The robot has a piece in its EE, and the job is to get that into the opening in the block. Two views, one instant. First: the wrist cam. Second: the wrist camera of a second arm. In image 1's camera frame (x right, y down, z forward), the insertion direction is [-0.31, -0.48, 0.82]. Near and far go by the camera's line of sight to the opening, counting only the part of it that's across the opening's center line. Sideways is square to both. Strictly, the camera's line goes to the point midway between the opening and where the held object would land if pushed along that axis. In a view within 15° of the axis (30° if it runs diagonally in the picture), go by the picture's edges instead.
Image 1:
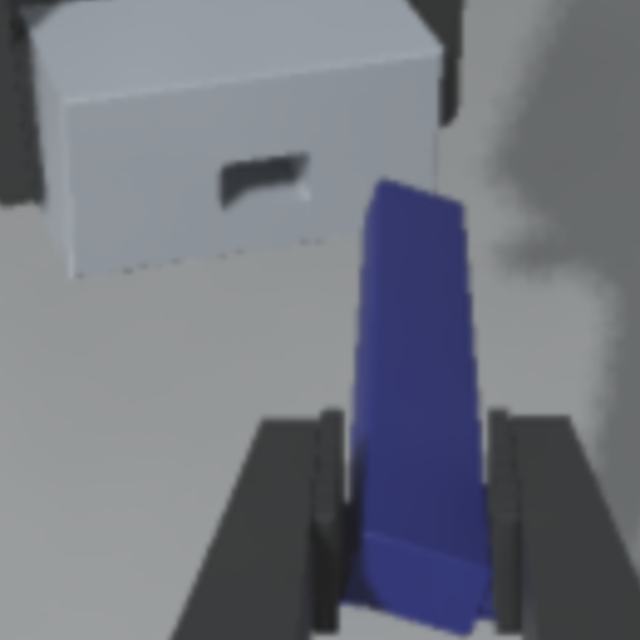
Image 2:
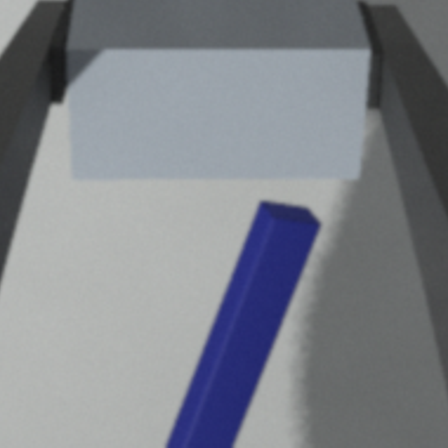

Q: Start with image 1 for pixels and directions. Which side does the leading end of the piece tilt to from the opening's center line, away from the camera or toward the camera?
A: Away
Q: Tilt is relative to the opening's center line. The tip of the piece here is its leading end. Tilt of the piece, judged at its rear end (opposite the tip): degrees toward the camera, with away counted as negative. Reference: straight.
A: 22°
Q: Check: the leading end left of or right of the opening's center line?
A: Right
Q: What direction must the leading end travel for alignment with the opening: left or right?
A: Left
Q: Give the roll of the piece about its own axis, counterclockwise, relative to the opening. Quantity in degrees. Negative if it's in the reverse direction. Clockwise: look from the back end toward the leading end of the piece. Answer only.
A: -19
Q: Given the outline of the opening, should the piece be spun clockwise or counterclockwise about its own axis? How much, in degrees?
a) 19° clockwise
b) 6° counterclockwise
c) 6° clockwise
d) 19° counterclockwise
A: d
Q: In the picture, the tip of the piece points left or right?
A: right
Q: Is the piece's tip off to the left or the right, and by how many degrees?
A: The right, 10°
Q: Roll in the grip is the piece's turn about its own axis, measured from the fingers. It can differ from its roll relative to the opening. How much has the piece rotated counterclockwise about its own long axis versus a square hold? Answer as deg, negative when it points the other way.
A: -19
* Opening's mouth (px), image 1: [265, 182]
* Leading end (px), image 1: [414, 213]
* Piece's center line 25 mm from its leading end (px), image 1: [414, 297]
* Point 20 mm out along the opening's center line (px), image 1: [324, 284]
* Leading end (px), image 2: [291, 211]
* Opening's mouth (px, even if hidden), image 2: [219, 125]
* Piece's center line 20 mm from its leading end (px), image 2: [246, 327]
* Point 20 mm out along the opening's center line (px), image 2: [216, 232]
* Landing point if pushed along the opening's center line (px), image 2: [295, 136]
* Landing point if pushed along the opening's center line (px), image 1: [369, 146]
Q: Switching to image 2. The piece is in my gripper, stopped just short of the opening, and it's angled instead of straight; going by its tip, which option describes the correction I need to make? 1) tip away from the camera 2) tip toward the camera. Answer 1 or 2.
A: 2
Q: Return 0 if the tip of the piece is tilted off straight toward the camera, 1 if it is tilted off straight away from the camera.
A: 1
